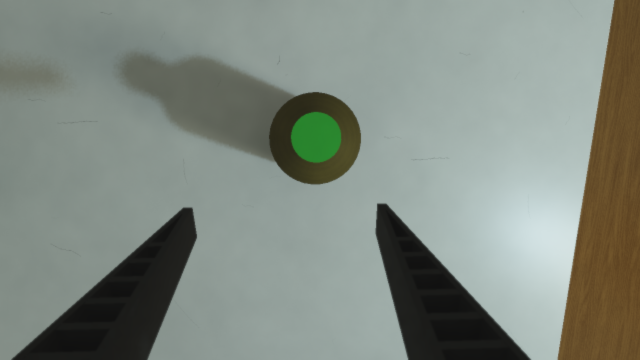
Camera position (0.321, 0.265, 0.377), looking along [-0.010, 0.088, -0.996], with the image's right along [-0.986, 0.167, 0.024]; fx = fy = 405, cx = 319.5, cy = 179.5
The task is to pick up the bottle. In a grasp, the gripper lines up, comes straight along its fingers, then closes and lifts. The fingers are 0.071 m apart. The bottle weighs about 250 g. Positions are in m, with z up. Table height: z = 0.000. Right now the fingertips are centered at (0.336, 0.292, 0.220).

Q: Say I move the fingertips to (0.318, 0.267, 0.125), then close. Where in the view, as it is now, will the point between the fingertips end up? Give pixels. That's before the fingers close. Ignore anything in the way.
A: (315, 147)

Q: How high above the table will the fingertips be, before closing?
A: 0.125 m

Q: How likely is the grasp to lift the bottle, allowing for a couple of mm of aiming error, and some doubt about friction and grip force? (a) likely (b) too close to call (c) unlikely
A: a
